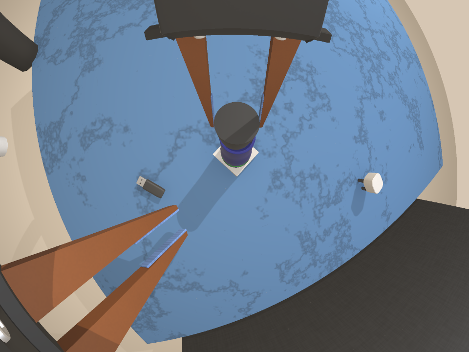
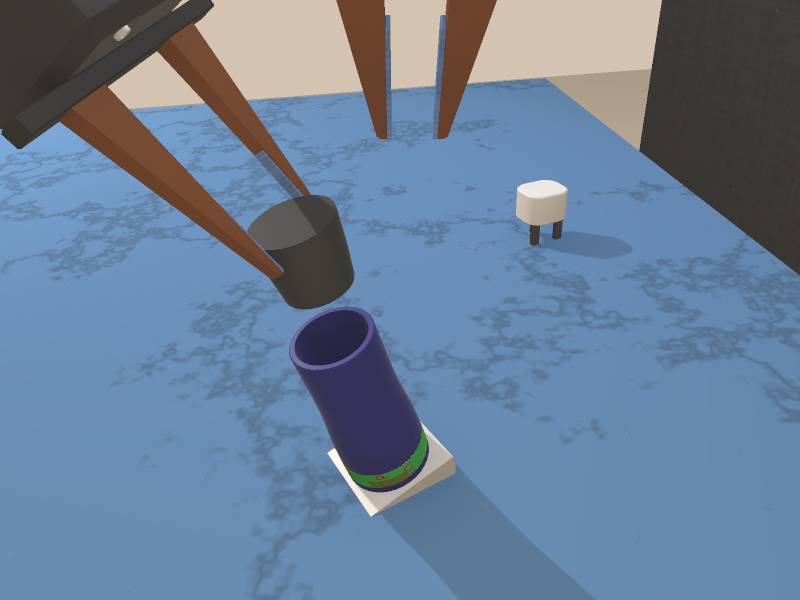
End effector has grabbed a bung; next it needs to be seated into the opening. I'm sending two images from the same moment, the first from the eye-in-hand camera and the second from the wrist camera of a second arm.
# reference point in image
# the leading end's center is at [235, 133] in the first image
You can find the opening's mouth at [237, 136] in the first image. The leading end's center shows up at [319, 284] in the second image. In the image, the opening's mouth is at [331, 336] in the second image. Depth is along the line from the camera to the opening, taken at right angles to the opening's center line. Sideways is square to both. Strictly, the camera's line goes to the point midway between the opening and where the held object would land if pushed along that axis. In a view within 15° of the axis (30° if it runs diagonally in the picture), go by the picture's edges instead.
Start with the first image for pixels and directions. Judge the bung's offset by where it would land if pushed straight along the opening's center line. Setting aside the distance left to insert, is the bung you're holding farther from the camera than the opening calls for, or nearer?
Nearer

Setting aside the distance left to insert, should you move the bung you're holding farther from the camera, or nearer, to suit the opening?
Farther

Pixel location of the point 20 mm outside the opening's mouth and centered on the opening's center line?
[237, 130]

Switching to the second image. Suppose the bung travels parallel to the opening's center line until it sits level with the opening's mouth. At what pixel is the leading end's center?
[344, 340]

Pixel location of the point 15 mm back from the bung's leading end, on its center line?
[305, 253]

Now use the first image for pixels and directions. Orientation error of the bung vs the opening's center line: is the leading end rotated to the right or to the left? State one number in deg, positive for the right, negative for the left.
0

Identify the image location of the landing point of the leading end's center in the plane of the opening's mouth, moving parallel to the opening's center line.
[235, 142]

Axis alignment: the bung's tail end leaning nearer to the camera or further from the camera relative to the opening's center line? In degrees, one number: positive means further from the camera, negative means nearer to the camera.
0

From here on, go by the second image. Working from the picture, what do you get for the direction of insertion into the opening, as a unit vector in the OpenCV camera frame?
[0.27, 0.74, 0.61]

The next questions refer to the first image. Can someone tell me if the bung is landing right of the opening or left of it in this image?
It's landing left of it.

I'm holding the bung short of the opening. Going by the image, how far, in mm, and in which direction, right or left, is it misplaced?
2 mm, left

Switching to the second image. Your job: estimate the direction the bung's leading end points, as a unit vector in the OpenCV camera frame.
[0.26, 0.75, 0.61]

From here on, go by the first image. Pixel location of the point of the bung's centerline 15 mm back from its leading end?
[236, 128]

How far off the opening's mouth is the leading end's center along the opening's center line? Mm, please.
31 mm
